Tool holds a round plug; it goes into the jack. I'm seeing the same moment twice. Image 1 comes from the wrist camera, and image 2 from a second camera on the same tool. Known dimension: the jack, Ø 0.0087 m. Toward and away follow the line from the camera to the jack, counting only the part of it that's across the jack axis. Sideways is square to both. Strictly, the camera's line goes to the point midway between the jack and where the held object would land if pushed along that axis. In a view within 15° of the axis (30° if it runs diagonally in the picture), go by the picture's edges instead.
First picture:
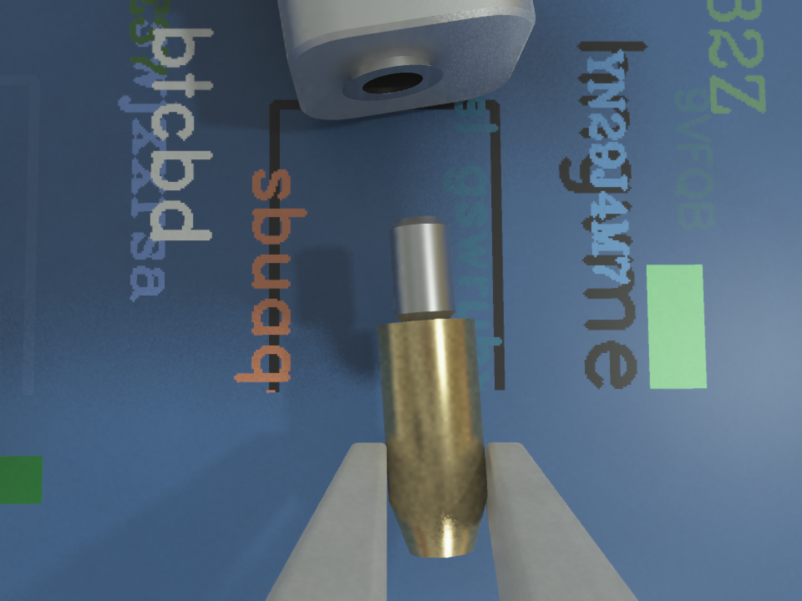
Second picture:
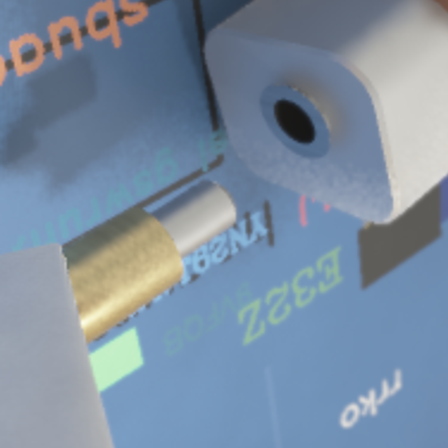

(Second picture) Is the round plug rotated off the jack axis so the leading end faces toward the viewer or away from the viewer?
Away
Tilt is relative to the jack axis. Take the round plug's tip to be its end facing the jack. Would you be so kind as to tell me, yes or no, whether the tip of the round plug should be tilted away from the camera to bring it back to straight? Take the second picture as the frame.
No
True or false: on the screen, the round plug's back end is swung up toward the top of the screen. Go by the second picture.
True
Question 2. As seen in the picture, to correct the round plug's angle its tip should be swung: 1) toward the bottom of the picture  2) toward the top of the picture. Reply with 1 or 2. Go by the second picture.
2
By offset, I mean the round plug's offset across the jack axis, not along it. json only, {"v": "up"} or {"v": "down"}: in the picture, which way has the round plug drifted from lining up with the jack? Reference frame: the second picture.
{"v": "down"}
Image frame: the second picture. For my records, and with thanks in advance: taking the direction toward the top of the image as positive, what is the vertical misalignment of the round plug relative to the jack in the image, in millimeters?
-2.6 mm
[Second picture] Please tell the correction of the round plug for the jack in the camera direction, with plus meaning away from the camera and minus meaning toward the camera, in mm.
+3.0 mm
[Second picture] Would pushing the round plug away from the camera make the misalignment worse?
No
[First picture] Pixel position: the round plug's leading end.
[418, 219]
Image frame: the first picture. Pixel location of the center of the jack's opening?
[392, 83]
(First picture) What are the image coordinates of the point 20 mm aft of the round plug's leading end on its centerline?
[429, 367]
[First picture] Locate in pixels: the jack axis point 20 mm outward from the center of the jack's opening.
[416, 221]
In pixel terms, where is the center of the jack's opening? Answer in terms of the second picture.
[294, 121]
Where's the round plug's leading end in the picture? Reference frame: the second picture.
[222, 199]
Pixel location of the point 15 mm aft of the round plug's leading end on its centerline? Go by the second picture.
[147, 248]
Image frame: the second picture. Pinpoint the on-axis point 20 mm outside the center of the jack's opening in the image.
[206, 189]
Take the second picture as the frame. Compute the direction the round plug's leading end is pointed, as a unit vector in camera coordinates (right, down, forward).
[0.82, -0.46, 0.34]
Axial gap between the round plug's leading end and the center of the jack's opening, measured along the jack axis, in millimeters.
20.5 mm
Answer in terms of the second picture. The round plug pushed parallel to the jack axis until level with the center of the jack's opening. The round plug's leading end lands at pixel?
[313, 127]
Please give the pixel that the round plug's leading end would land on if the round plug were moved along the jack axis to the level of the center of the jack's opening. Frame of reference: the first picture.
[393, 74]
